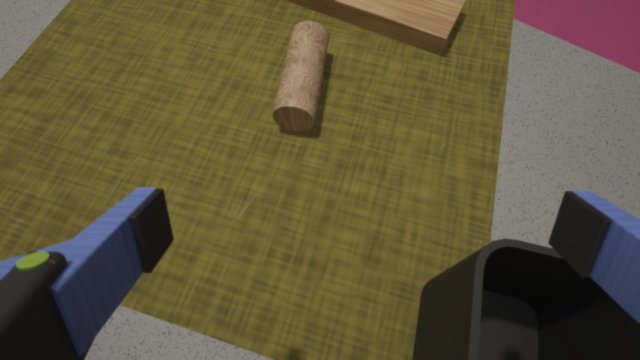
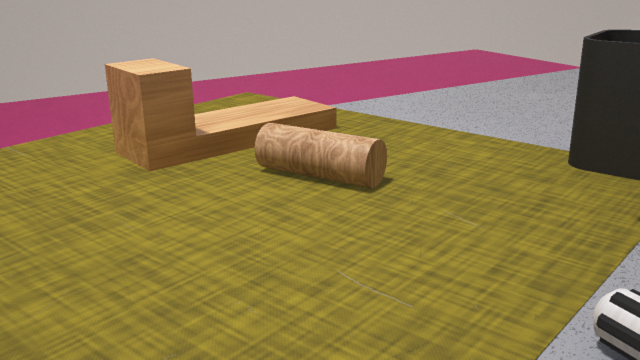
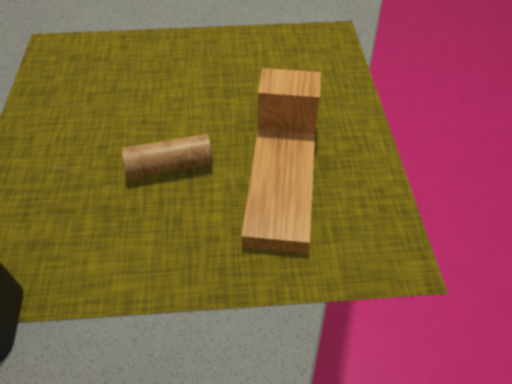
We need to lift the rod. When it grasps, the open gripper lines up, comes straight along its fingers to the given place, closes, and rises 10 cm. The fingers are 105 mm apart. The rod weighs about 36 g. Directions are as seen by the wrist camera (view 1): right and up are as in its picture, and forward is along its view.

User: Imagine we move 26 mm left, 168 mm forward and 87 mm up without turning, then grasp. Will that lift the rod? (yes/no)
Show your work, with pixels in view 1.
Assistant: Open fingertips: (230, 76) and (370, 77)
Their height above the table: 20 mm
Way in: clear.
The fingers overlap it by 26 mm from their tips.
Width at the pads: 31 mm
Once gripped, the pads press on it about 10° from head-on.
Weight: about 36 g
Center of mass: (302, 75)
The pads can hold that.
Answer: yes

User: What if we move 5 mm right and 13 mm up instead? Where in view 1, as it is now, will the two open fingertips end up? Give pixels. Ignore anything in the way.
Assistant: (188, 168) and (574, 170)

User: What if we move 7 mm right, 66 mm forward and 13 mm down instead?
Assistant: (245, 227) and (473, 229)

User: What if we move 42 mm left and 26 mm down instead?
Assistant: (16, 310) and (400, 314)

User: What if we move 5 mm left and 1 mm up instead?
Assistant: (152, 209) and (538, 212)
